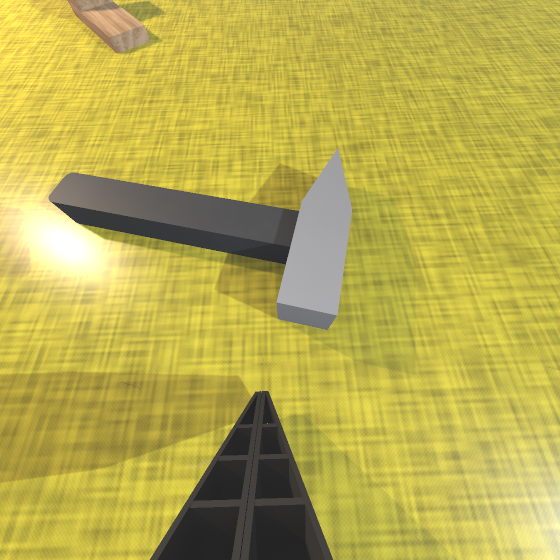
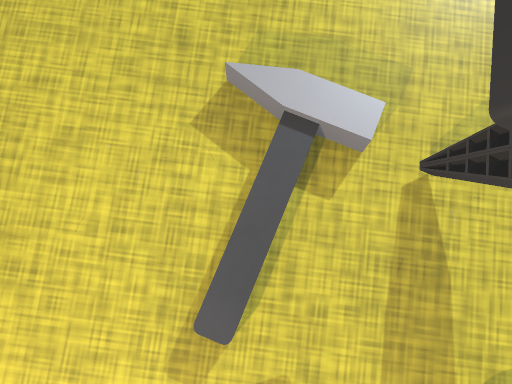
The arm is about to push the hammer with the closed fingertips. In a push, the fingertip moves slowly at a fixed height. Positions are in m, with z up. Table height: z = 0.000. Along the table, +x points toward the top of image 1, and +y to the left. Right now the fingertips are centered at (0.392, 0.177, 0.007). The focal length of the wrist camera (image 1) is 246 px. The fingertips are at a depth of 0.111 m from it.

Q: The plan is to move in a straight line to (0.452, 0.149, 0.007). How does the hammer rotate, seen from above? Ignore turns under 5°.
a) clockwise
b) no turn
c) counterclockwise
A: c
